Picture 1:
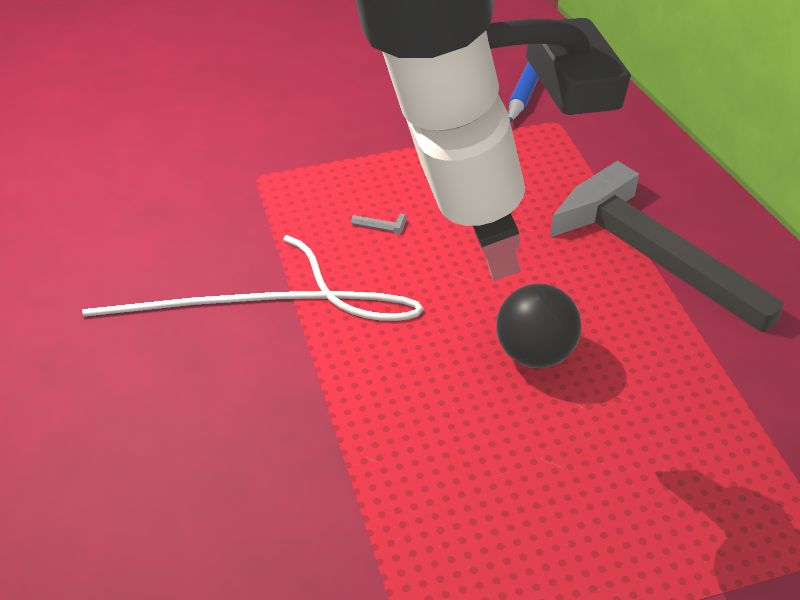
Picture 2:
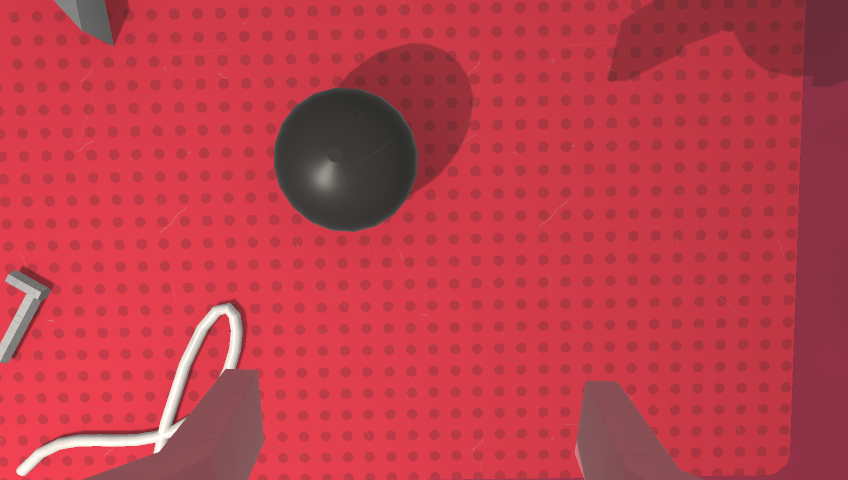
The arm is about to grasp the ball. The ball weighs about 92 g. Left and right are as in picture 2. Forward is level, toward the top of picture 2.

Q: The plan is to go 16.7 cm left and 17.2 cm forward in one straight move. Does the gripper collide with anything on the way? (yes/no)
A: no
